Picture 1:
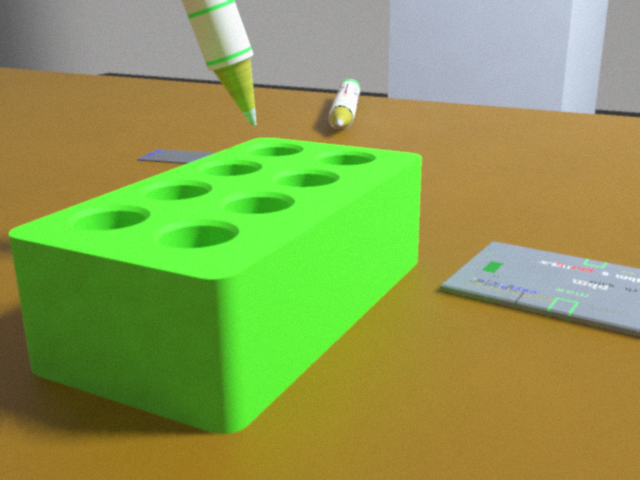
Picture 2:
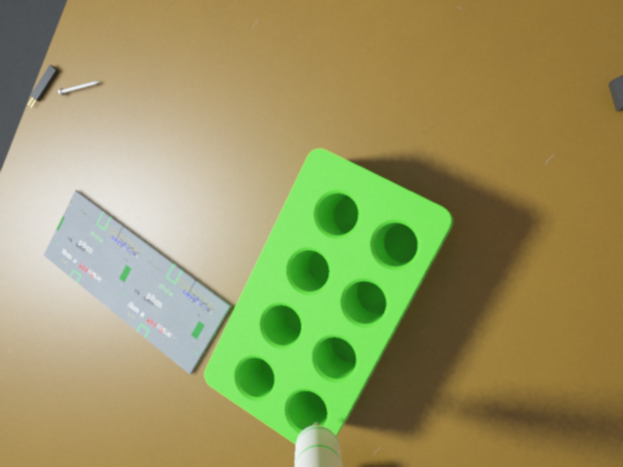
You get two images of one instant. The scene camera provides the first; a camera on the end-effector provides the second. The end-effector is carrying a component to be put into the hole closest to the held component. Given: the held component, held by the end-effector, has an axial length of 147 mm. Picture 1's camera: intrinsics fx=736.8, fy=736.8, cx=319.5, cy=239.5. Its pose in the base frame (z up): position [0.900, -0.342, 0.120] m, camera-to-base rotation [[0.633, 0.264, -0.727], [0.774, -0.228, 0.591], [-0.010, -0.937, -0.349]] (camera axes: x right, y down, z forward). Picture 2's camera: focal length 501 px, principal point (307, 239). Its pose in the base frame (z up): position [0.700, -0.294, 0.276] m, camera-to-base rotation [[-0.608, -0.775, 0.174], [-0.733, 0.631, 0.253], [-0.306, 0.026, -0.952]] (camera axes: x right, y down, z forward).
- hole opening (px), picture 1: (274, 149)
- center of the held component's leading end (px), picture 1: (254, 125)
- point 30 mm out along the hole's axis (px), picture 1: (271, 68)
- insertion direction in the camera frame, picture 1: [0.01, 0.94, 0.35]
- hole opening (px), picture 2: (306, 412)
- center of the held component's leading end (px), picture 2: (316, 424)
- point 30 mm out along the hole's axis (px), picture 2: (284, 438)
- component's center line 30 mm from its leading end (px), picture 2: (317, 453)
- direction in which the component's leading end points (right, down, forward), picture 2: [0.00, 0.00, 1.00]
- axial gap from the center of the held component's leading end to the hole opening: 9 mm
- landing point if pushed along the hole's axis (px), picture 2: (322, 416)
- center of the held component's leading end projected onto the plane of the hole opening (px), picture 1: (255, 148)
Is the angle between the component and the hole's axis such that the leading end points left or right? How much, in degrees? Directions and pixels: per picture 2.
left, 18°
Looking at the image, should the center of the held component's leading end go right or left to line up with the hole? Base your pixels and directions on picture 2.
left
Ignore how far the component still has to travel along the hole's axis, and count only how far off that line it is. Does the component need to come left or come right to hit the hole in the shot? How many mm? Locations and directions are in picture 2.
Left, 7 mm
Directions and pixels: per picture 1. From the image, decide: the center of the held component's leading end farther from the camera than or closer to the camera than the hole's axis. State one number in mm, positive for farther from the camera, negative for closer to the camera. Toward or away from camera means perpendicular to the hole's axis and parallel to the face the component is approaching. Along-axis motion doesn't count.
2
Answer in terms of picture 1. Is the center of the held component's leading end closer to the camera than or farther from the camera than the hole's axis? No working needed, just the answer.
farther
